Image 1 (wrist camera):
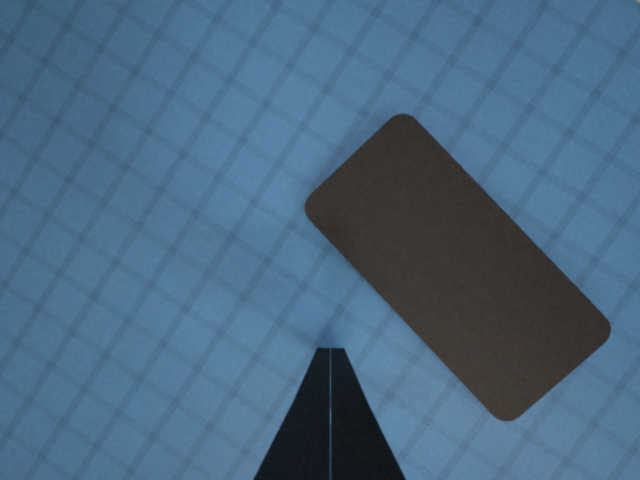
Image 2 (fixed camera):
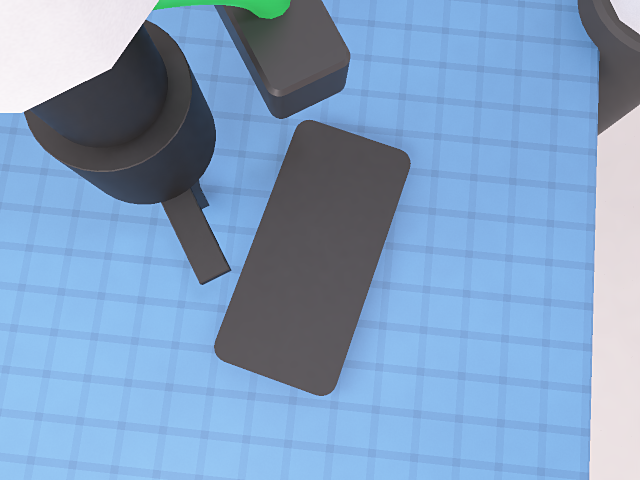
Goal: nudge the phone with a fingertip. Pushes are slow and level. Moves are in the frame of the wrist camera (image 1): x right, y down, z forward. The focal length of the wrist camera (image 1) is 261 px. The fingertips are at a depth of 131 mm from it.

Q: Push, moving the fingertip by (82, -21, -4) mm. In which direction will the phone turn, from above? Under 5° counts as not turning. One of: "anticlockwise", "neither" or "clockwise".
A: anticlockwise

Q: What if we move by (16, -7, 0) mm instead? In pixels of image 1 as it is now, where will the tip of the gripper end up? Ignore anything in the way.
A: (362, 339)
